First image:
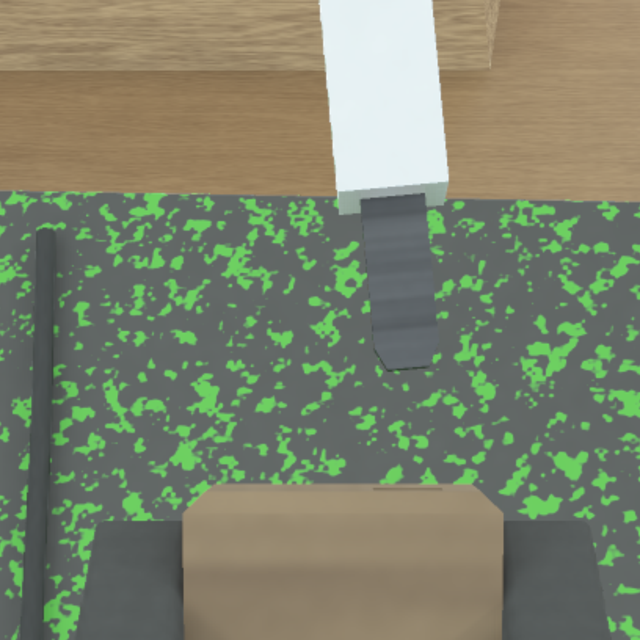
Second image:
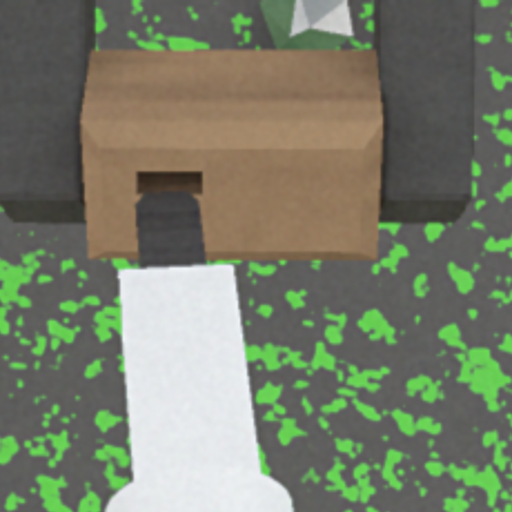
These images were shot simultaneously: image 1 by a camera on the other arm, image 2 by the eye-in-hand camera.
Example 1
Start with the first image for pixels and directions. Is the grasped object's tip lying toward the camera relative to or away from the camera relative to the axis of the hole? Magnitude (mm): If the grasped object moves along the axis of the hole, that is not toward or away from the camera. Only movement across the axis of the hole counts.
Toward, 4 mm
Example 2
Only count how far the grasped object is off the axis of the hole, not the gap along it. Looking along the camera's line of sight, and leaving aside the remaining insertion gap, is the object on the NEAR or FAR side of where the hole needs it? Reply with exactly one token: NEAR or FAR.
NEAR
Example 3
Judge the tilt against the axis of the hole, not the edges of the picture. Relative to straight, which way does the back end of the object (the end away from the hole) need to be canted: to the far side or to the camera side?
Camera side
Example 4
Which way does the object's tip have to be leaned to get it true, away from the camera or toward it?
Away
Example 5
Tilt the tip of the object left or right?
Left
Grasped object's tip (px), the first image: (408, 368)
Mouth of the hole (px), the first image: (407, 488)
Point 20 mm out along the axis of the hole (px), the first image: (409, 244)
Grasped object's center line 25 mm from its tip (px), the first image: (379, 61)
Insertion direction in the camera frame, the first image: [0.00, 0.99, 0.13]
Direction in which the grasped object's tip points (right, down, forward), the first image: [0.09, 1.00, -0.03]
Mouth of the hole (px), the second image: (169, 182)
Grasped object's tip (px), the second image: (166, 196)
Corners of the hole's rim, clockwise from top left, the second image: (135, 171), (202, 171), (203, 194), (136, 194)
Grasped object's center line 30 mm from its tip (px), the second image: (191, 443)
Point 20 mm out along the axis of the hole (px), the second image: (160, 297)
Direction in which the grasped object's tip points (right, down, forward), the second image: [-0.09, -0.78, 0.62]
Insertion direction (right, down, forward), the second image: [0.00, -0.68, 0.74]
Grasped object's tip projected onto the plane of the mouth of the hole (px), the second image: (170, 143)
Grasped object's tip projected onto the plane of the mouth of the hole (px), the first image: (407, 492)
